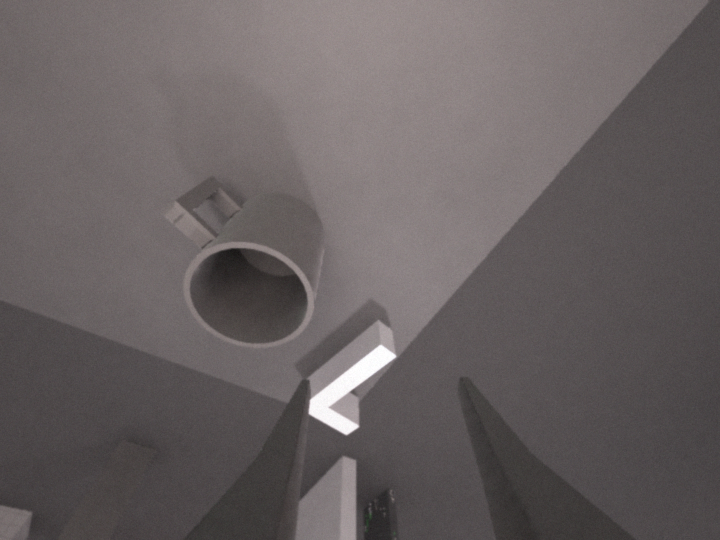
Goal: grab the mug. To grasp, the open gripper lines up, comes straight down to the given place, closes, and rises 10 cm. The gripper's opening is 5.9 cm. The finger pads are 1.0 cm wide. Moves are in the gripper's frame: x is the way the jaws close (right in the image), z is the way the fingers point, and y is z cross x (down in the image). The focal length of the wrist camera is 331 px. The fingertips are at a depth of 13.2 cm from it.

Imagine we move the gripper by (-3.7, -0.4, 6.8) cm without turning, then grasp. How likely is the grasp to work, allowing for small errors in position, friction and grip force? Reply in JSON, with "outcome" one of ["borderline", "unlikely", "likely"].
{"outcome": "borderline"}
